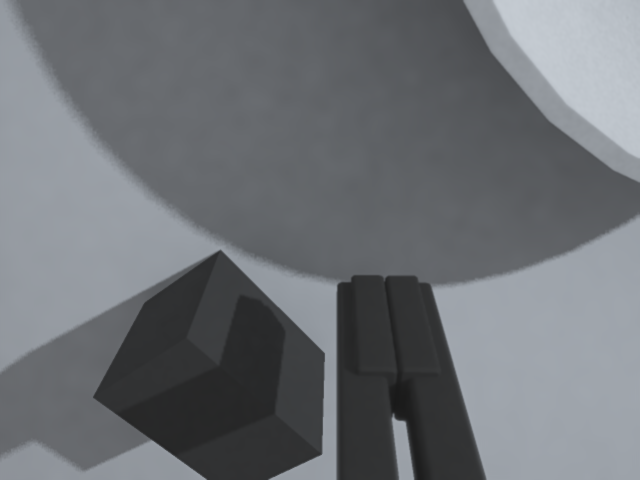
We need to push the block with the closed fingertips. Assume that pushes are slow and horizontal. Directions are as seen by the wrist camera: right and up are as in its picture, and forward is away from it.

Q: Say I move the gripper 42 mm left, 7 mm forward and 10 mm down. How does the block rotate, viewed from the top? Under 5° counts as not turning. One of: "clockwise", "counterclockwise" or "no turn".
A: counterclockwise

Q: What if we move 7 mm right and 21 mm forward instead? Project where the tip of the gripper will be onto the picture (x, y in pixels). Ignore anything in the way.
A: (398, 289)

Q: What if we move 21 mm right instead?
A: (485, 298)

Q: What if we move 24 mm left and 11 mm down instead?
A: (267, 352)
